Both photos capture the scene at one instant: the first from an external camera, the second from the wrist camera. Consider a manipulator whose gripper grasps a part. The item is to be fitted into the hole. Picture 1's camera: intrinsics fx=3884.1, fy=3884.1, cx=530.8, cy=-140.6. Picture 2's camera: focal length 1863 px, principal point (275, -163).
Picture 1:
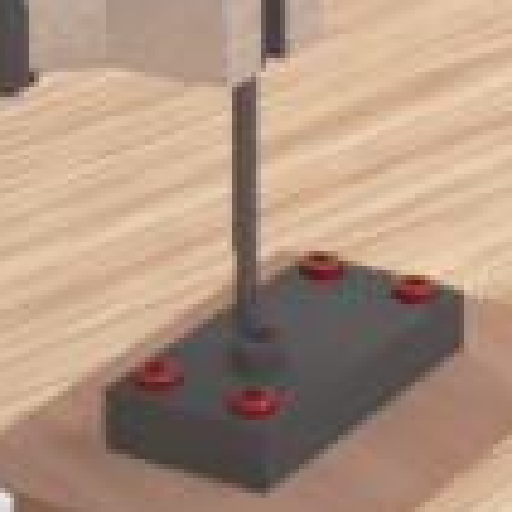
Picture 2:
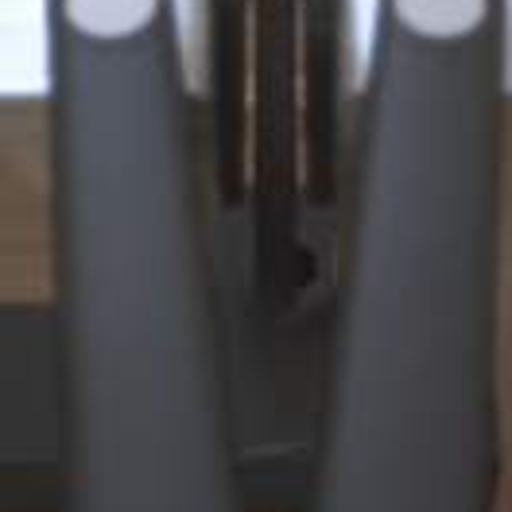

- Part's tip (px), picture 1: (246, 325)

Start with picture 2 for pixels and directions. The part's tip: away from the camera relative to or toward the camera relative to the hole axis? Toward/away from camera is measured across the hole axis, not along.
Toward

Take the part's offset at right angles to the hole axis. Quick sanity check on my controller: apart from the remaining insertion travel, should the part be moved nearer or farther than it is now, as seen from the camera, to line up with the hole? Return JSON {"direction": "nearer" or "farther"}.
{"direction": "farther"}
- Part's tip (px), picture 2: (275, 296)

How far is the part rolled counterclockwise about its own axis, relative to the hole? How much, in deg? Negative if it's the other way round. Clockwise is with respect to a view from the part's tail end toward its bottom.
0

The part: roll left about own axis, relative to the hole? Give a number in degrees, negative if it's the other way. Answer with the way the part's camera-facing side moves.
0
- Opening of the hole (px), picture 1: (258, 335)
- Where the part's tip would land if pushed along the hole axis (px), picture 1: (246, 326)
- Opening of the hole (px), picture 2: (292, 266)

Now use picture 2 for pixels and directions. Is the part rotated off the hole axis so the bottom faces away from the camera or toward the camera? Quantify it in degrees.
0°

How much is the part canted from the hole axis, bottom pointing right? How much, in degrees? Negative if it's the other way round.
1

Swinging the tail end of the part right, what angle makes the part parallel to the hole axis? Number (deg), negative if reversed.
1
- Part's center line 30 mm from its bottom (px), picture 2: (275, 70)
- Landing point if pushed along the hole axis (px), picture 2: (275, 297)
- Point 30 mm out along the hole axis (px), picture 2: (300, 42)
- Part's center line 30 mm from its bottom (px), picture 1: (244, 135)
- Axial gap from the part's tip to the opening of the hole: 0.2 mm

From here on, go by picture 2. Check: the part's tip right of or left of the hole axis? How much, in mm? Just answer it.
Left, 1.4 mm

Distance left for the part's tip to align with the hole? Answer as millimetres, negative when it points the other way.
-1.4
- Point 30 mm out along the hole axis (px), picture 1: (253, 145)
